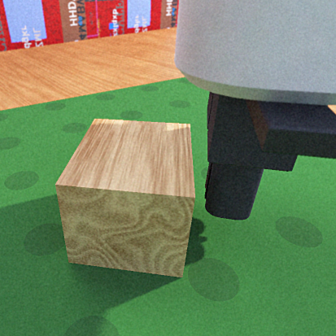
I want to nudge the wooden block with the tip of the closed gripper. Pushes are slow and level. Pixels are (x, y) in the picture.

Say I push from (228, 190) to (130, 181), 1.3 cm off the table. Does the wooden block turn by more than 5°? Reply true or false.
true
